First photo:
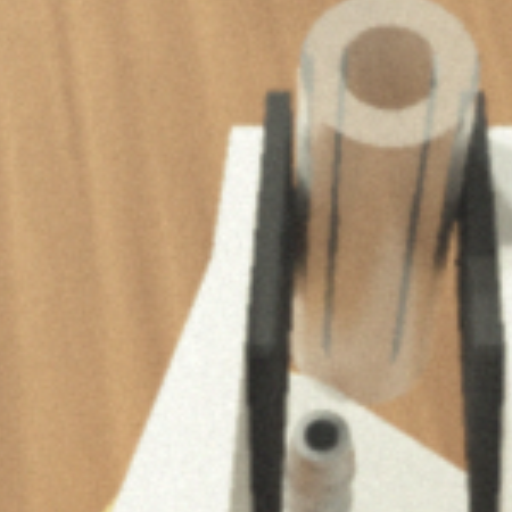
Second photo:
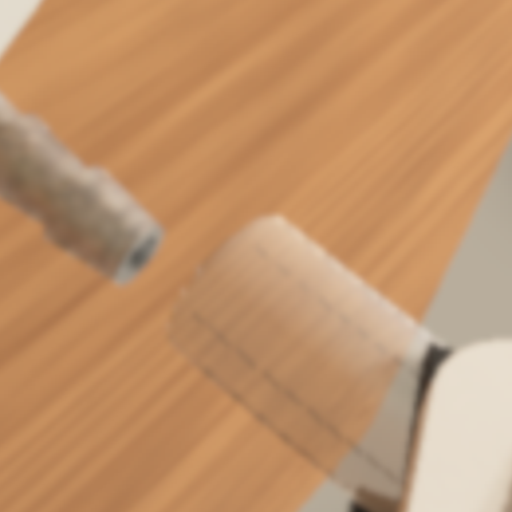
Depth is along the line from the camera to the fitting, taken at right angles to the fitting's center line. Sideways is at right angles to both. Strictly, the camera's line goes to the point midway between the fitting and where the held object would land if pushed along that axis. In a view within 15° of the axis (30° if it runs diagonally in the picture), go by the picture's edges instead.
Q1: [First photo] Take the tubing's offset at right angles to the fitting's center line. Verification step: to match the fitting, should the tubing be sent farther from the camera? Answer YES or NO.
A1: NO

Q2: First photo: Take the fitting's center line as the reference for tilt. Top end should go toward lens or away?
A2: away

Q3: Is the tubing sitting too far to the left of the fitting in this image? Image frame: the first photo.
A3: No

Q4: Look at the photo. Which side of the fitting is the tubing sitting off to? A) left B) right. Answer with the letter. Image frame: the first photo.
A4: B

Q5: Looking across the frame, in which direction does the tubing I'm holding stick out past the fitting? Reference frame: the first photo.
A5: To the right.
